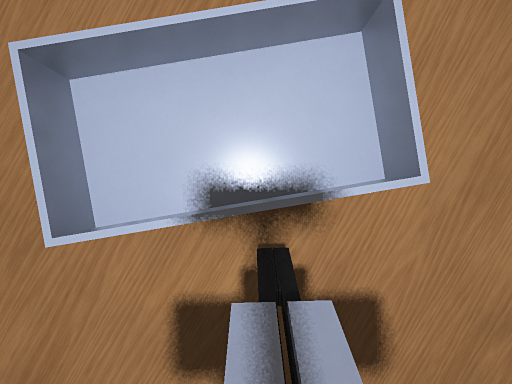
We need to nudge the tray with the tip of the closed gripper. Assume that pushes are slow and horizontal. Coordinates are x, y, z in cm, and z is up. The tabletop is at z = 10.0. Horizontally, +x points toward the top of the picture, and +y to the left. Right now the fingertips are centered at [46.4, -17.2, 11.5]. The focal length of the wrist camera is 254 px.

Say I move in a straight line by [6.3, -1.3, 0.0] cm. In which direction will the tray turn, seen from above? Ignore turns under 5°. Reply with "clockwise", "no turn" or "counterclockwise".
counterclockwise
